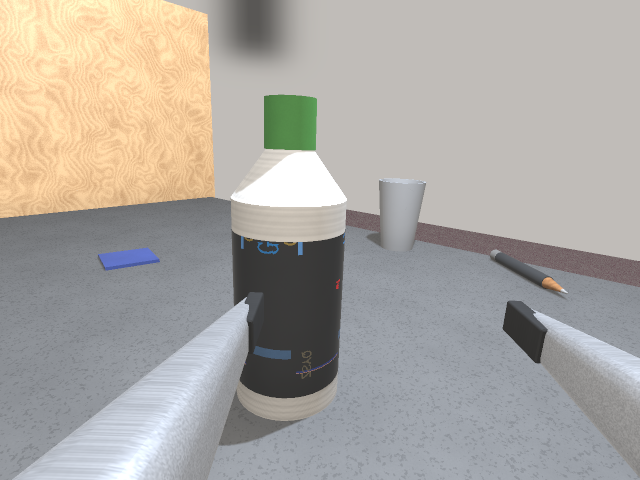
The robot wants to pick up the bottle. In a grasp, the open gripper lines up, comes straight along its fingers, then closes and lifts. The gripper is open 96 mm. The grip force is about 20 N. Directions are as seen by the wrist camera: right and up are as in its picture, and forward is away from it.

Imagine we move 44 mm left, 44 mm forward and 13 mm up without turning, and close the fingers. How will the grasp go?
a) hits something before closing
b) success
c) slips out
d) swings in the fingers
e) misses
c

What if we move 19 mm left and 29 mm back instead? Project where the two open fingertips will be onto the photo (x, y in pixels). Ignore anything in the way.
(189, 323) and (489, 333)

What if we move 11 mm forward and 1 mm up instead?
(267, 299) and (491, 307)

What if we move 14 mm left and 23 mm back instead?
(210, 319) and (496, 329)

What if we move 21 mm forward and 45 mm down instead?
(271, 396) and (481, 403)
